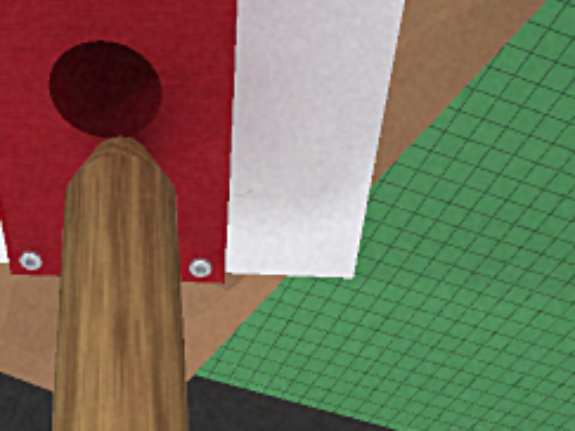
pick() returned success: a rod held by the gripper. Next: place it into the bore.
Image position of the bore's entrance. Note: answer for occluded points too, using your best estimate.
[105, 91]
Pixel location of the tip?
[120, 159]
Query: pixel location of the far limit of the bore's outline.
[98, 136]
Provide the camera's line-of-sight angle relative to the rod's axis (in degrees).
38°
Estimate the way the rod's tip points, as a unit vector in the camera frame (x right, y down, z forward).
[-0.03, -0.76, 0.65]
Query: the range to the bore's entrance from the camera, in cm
19.0 cm
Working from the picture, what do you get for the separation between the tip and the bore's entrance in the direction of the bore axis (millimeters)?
3.0 mm
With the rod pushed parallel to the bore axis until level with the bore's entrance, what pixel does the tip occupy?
[122, 149]
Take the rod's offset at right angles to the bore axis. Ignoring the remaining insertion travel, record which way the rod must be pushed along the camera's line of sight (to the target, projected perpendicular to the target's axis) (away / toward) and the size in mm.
Toward, 12.7 mm
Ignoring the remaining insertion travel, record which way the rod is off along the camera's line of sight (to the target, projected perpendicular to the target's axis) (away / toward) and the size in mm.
Away, 12.7 mm
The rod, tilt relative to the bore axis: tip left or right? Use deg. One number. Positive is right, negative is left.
-6
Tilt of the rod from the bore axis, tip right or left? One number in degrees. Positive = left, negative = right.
6
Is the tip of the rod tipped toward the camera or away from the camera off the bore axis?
away
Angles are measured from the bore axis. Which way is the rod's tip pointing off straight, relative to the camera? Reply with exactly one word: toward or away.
away
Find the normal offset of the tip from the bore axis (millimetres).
13.8 mm
